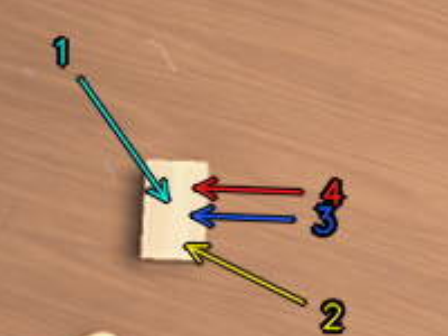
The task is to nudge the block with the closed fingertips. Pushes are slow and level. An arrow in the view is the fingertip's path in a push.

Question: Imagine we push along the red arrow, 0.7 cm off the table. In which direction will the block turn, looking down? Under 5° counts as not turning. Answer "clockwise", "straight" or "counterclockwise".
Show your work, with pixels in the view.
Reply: The push goes from (300, 192) to (196, 188).
In the view, it goes mostly left.
The center of mass is at (176, 213).
The push's line passes above the center of mass.
Pushing left, above the center of mass, turns it counterclockwise.
Answer: counterclockwise
